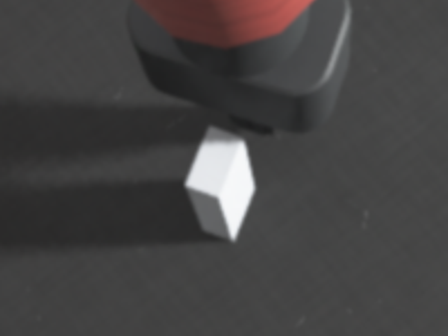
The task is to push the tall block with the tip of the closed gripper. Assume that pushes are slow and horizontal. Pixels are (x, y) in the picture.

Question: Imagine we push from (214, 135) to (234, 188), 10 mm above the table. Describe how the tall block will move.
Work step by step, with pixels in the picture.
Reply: In the picture, it goes mostly down.
The center of mass is at (222, 186). Projected to the push's height, it's at (227, 204).
The push's line passes right of the center of mass.
Pushing down, right of the center of mass, turns it clockwise.
Answer: It slides, and turns clockwise by about 30° (seen from above).
